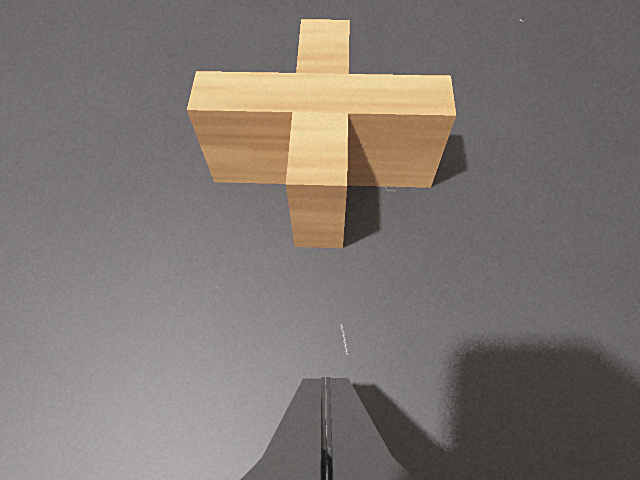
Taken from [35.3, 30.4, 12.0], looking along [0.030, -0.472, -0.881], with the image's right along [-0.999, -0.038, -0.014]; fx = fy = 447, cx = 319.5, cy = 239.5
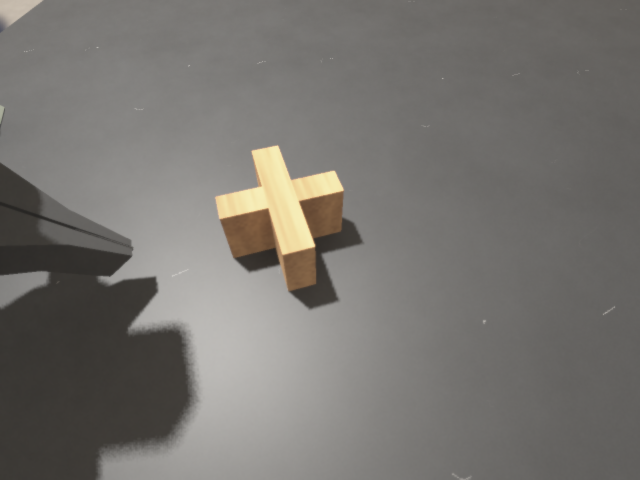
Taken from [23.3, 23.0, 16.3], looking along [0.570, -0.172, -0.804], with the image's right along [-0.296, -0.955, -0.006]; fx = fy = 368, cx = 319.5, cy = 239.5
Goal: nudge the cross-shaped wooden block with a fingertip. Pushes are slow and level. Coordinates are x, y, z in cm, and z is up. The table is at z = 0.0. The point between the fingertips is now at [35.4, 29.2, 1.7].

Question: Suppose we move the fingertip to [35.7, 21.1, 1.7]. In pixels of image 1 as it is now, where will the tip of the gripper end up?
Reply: [323, 128]

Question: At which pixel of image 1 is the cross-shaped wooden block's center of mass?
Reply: [321, 133]

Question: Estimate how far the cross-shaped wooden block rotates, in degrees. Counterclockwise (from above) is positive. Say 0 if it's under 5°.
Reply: 0

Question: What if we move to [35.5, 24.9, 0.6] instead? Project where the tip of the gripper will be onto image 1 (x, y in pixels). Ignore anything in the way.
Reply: [327, 259]

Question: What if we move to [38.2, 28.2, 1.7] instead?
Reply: [204, 362]
